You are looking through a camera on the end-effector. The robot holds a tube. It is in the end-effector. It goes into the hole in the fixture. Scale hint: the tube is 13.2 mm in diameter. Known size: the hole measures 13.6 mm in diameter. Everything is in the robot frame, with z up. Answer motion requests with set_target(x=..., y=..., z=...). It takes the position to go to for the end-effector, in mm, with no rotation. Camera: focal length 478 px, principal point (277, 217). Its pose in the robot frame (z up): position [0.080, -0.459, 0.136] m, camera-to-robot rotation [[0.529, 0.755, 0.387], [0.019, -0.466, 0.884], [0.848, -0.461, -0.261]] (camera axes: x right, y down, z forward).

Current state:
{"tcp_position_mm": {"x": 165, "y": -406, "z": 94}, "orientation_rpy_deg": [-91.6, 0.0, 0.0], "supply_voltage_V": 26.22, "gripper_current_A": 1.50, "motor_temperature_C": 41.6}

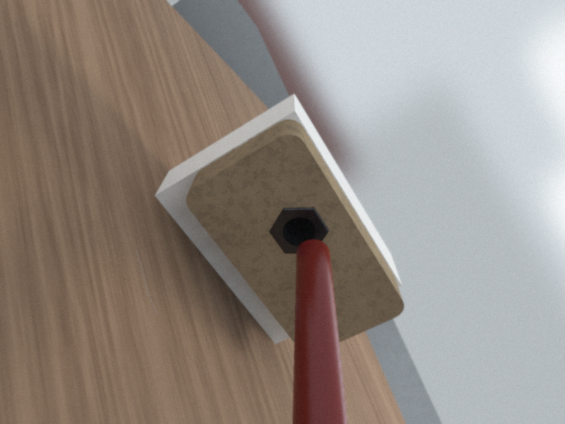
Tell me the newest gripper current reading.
1.50 A
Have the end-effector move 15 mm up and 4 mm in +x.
set_target(x=169, y=-406, z=109)
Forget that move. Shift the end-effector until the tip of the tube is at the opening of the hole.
set_target(x=159, y=-396, z=92)
